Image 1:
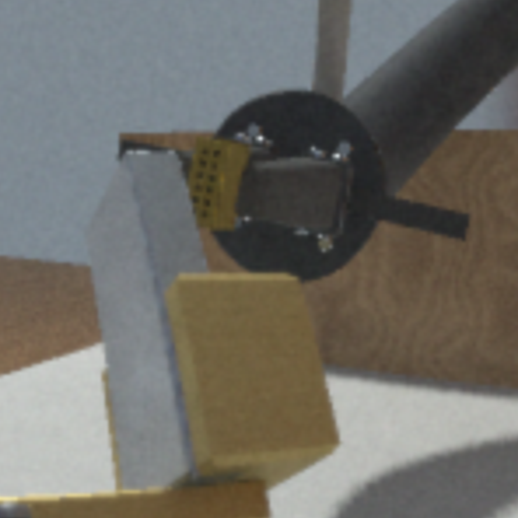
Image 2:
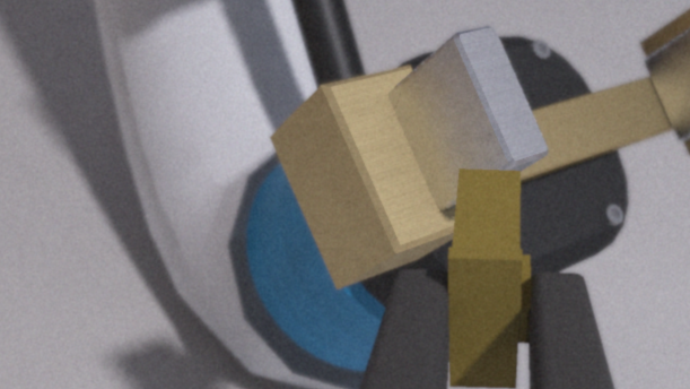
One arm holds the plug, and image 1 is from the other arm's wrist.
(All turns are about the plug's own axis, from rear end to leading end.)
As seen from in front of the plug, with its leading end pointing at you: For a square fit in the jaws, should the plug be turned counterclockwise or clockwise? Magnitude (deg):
0°
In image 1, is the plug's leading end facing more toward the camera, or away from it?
toward
